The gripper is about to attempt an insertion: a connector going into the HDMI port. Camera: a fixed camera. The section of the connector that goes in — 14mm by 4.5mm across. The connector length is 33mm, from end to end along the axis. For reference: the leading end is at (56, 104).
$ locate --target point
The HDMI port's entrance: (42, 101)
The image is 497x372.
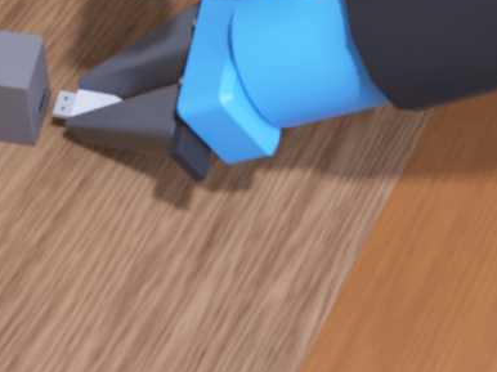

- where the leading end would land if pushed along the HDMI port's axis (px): (42, 102)
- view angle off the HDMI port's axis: 77.6°
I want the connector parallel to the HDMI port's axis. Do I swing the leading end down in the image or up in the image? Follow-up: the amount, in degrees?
2.1° down
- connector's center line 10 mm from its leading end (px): (76, 108)
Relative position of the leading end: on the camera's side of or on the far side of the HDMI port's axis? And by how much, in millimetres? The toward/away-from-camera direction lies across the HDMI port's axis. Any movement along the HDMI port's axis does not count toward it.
Hard to tell from this view: probably between 9.0 mm to the camera's side and 4.0 mm to the far side. A closer look or another angle would help.
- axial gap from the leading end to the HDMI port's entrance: 6.9 mm
